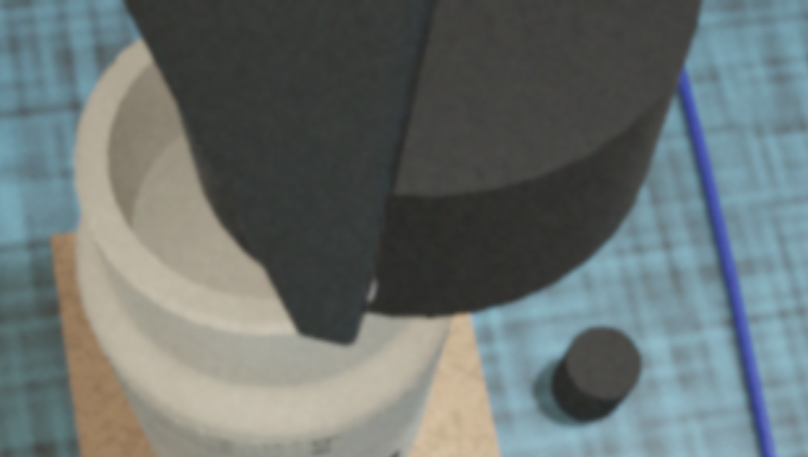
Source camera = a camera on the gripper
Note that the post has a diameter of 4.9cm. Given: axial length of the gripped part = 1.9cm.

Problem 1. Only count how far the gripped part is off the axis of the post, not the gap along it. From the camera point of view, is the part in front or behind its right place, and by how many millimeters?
In front, 3.5 mm
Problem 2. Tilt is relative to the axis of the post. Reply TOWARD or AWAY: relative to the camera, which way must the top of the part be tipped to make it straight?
TOWARD
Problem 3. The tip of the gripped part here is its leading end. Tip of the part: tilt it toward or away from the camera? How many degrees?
Away, 6°
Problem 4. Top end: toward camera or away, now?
away
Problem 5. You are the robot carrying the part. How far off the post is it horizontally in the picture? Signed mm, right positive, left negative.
+19.4 mm
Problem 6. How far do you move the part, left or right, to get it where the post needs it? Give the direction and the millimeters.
19.4 mm left
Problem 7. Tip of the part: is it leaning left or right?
Right.
